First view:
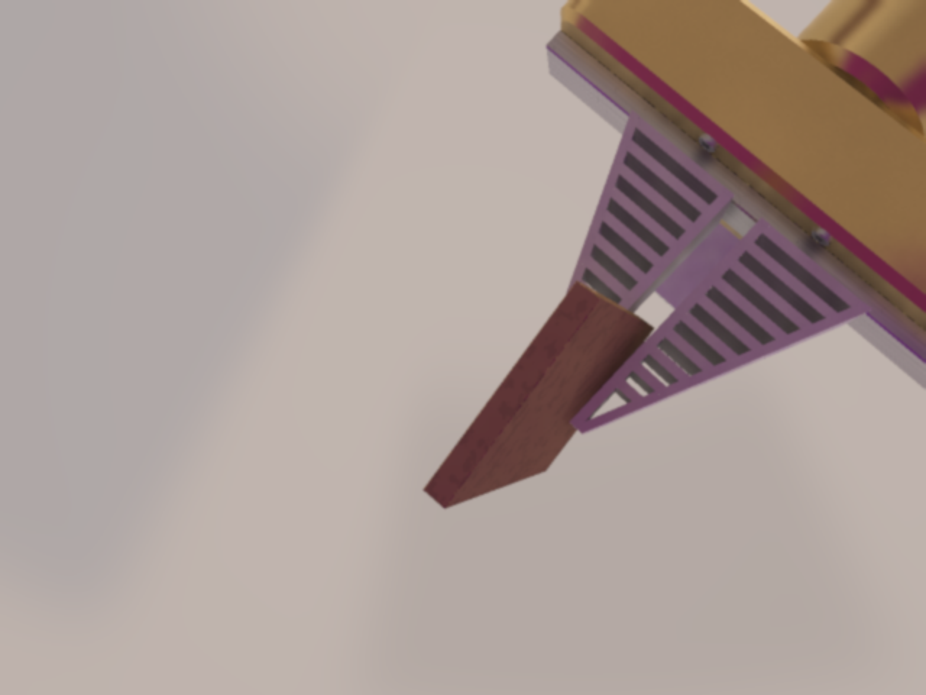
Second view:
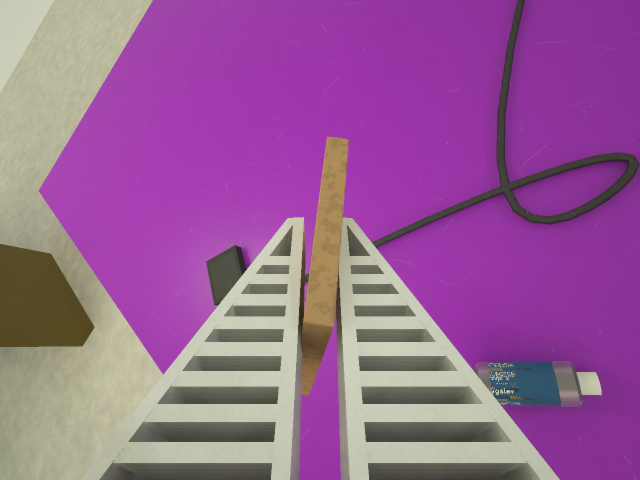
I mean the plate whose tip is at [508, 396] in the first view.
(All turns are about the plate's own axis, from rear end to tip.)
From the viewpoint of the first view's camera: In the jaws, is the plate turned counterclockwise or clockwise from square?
counterclockwise
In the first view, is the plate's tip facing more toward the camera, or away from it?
toward
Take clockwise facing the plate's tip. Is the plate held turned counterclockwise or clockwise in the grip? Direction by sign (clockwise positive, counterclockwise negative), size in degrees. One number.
-5.7
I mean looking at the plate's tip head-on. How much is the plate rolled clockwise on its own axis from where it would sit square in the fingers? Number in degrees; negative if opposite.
-5.7
